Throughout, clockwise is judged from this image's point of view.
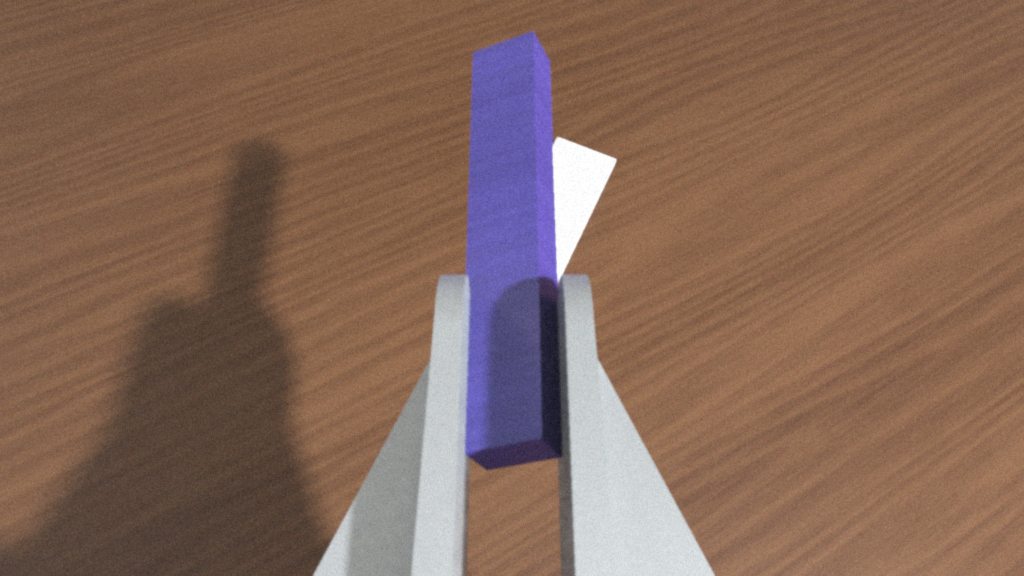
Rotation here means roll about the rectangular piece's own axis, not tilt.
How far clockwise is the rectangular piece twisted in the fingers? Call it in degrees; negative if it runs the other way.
-25
